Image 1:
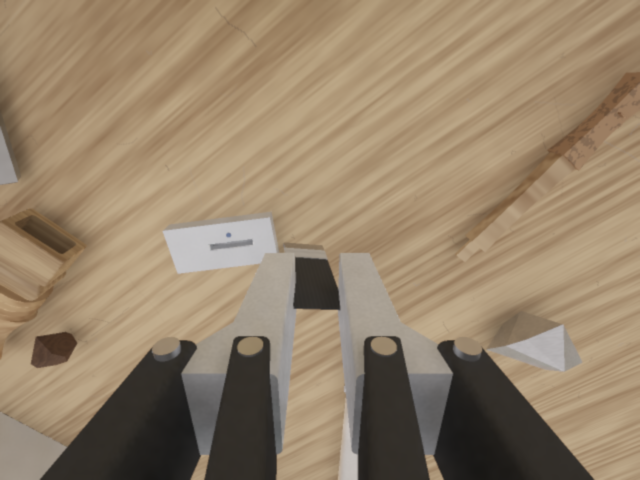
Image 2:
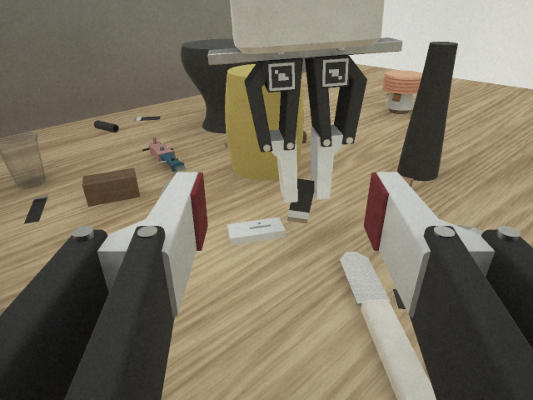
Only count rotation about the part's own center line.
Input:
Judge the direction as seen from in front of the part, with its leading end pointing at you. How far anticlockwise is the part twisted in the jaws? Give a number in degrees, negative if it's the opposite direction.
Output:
+10
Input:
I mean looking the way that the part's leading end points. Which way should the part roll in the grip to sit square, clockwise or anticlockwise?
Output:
anticlockwise
